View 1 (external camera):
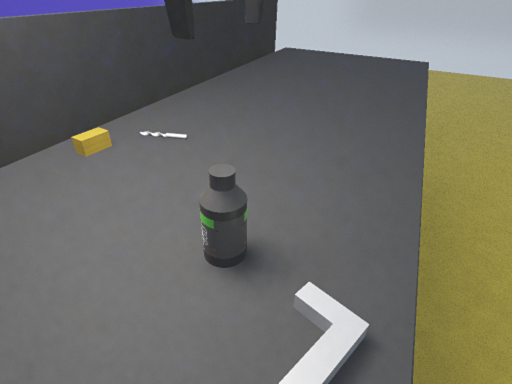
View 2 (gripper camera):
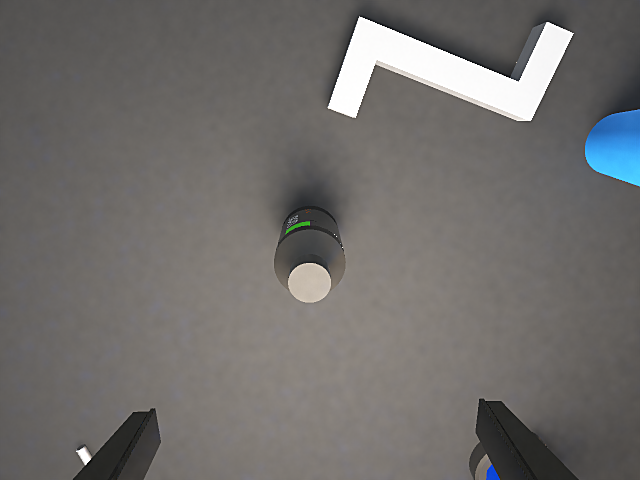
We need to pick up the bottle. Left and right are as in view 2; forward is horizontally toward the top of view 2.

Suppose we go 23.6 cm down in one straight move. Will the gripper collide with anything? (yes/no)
no
